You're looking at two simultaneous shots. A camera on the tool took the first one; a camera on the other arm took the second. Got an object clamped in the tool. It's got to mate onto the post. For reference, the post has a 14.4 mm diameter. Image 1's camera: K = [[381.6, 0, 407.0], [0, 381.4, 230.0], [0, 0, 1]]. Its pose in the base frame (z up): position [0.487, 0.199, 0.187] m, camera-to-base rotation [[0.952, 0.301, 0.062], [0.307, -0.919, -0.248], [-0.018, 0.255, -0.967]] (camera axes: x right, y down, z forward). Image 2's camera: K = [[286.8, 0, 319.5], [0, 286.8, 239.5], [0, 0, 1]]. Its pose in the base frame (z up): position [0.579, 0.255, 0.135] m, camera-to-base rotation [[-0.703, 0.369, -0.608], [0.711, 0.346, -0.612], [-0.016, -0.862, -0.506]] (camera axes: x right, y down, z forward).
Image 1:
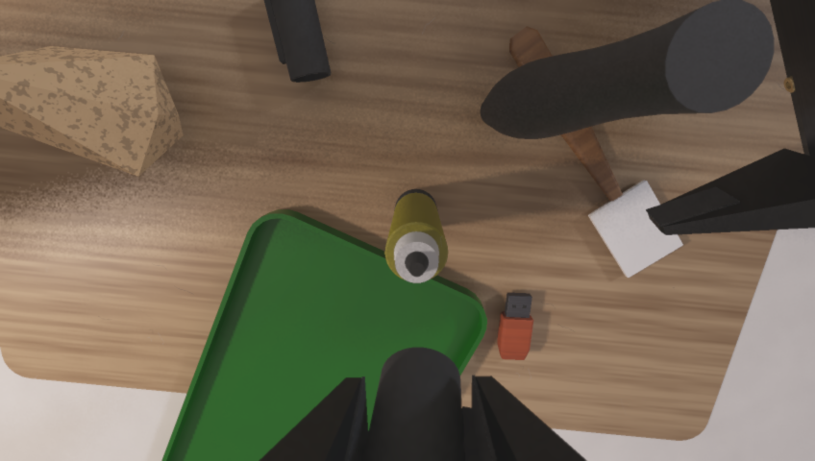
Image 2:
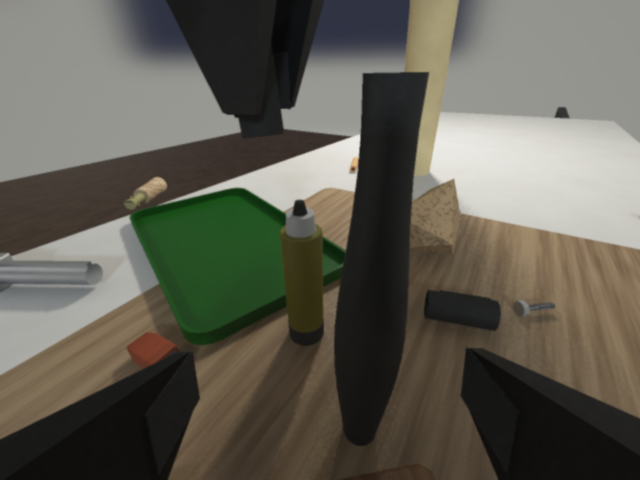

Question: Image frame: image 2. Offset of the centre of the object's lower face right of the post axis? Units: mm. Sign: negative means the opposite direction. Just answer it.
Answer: -13.1

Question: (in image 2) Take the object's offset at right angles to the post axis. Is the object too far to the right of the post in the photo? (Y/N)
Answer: N
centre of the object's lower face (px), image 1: (420, 378)

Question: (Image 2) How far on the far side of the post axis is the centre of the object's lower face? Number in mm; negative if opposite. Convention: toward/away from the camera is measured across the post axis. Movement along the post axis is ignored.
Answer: 8.2
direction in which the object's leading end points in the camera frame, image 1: [0.09, -0.39, 0.92]
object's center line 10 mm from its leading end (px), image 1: (417, 415)
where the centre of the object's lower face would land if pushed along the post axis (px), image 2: (270, 196)

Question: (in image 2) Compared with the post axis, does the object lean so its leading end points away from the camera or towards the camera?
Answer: towards

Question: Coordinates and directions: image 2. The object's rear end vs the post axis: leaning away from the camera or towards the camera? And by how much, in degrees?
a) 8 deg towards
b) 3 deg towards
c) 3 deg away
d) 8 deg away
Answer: d
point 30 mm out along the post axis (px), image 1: (417, 321)
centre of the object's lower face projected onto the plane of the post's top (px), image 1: (419, 319)
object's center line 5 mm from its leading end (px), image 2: (261, 123)
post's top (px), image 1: (416, 269)
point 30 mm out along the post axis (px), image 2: (295, 131)
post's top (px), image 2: (299, 201)
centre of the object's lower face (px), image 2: (263, 135)
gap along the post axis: 27.4 mm

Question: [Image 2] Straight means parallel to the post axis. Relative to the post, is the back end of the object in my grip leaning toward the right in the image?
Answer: No

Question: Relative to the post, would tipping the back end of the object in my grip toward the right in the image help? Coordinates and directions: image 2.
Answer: Yes
